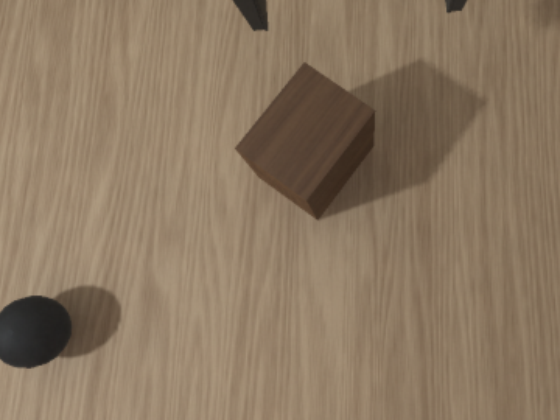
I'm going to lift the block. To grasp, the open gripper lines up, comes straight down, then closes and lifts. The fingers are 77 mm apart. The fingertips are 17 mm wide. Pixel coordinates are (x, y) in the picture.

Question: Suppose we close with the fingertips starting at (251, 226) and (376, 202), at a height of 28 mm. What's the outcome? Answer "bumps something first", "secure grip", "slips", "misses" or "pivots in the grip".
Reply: slips
